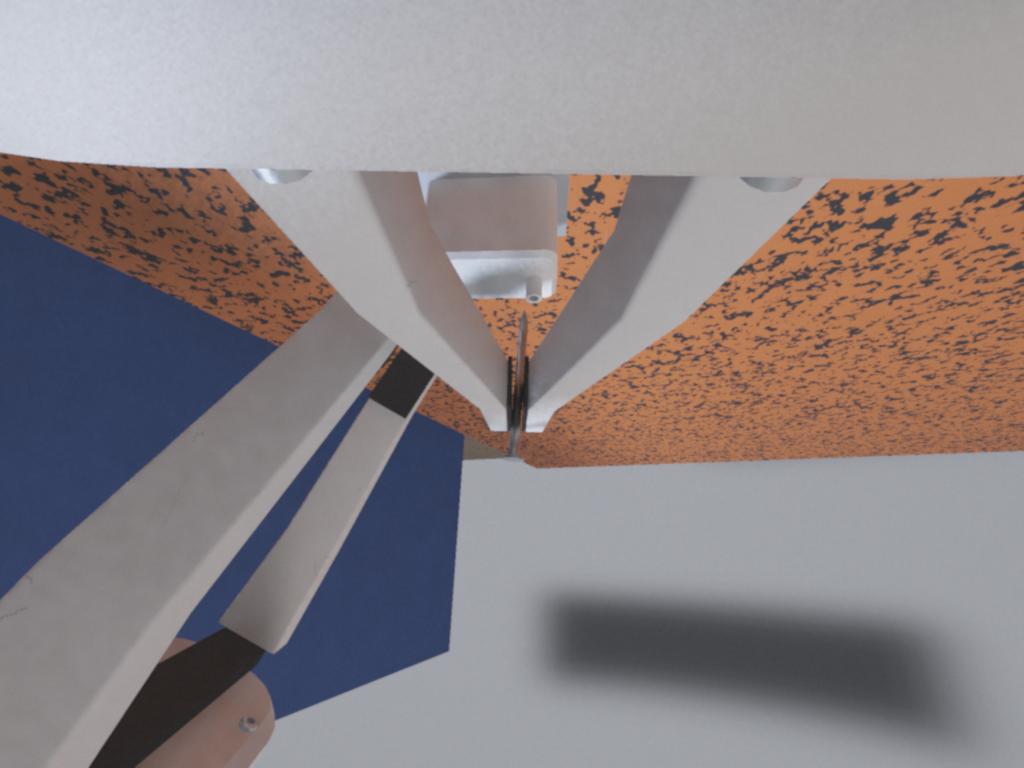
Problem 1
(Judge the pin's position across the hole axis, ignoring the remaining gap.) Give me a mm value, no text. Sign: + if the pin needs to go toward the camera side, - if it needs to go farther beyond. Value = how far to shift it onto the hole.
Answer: 6.2
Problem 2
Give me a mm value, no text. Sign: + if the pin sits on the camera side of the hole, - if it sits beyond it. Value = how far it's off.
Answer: -6.2
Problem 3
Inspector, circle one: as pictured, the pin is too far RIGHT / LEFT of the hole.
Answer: Left
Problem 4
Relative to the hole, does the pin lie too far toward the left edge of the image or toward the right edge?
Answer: It lies too far toward the left edge.
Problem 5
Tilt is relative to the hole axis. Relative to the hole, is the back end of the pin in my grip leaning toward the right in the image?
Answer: No
